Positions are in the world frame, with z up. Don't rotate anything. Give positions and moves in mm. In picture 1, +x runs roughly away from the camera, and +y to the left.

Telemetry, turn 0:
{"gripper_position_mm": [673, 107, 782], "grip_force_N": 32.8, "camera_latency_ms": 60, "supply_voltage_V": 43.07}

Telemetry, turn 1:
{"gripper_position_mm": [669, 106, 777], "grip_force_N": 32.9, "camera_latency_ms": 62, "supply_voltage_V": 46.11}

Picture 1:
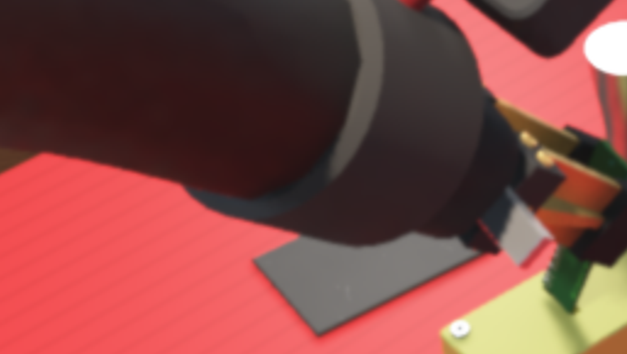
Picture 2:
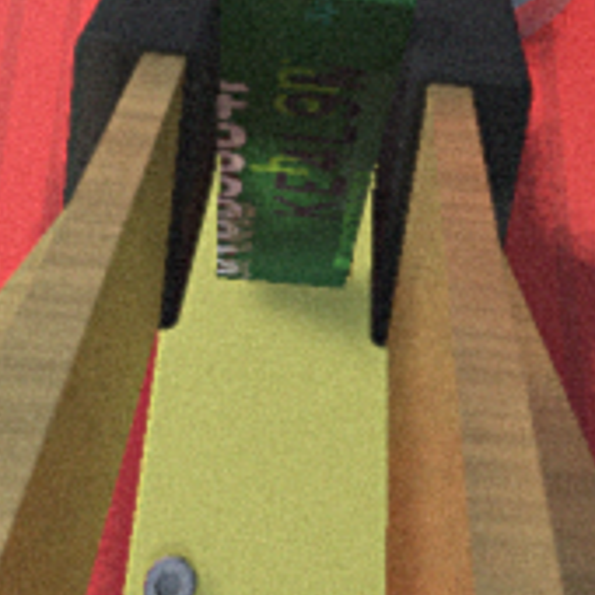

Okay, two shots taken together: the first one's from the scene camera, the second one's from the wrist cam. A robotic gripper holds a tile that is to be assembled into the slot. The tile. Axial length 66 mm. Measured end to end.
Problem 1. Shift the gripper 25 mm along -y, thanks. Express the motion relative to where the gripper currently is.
[0, -25, 0]

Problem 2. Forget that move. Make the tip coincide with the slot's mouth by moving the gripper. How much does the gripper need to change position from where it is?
[1, -1, -2]
